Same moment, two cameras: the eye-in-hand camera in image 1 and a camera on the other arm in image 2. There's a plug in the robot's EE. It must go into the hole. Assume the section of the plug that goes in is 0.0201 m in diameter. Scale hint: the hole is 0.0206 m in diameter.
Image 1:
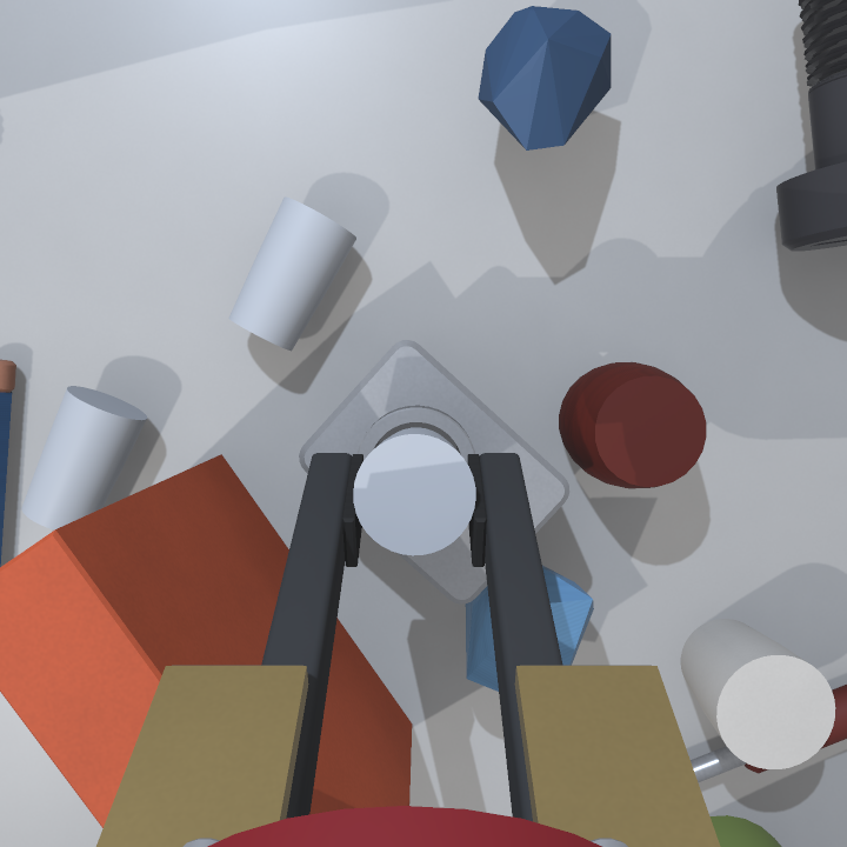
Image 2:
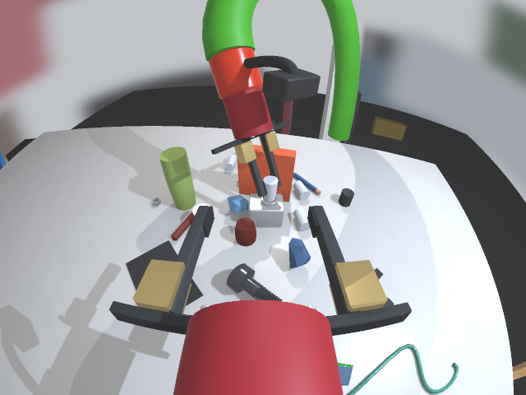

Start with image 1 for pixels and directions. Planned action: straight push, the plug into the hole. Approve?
Yes. It's lined up and straight, so slide it straight in.
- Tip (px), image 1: [416, 469]
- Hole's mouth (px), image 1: [416, 468]
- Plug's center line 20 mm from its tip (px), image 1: [415, 482]
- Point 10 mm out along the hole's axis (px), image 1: [415, 475]
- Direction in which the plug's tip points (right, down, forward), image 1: [0.00, -0.07, 1.00]
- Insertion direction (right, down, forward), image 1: [0.00, -0.08, 1.00]
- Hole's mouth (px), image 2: [269, 197]
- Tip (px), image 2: [269, 197]
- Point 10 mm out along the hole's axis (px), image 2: [269, 192]
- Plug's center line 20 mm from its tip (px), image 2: [270, 187]
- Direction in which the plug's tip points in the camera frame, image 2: [-0.03, 0.73, 0.68]
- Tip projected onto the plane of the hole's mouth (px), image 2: [269, 197]
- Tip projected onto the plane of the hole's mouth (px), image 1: [416, 469]
